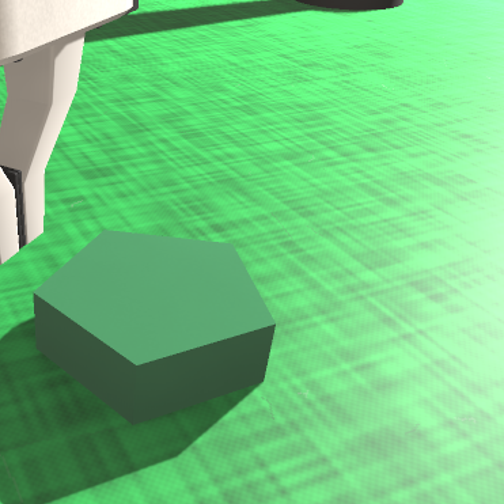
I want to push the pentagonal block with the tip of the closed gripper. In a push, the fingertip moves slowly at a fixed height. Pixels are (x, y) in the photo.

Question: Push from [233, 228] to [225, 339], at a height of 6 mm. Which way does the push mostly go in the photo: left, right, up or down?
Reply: down

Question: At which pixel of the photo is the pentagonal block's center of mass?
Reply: [153, 314]

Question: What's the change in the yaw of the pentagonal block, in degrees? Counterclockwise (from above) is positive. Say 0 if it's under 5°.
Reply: -49
